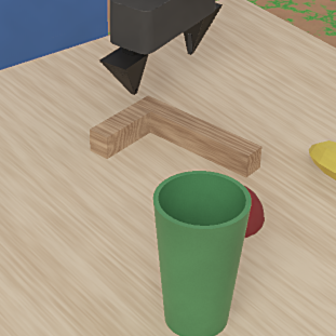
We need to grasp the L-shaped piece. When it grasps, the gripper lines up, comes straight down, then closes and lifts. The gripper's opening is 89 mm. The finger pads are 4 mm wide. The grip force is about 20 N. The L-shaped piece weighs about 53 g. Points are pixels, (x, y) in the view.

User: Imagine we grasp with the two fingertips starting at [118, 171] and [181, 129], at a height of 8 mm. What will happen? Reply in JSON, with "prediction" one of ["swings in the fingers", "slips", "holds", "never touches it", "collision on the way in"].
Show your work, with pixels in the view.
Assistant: Way in: a finger hits the L-shaped piece at [180, 114].
Answer: {"prediction": "collision on the way in"}
